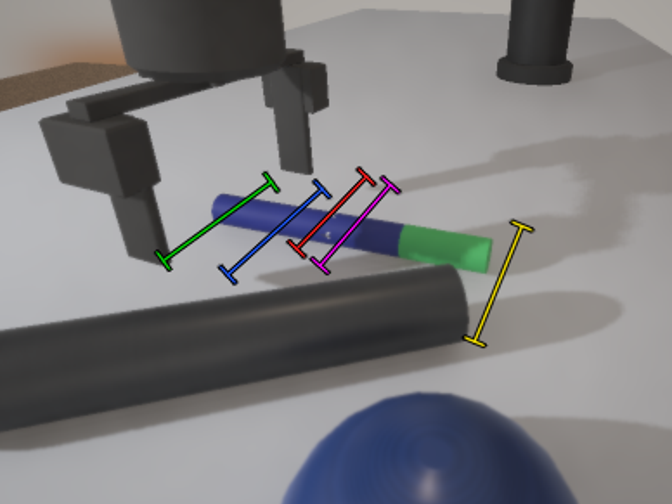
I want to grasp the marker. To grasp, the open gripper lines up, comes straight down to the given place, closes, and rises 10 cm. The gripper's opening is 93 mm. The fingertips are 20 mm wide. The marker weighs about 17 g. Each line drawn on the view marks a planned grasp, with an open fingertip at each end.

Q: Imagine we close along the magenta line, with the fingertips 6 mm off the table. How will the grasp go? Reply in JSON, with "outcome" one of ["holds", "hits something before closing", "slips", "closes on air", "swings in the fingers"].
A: {"outcome": "holds"}
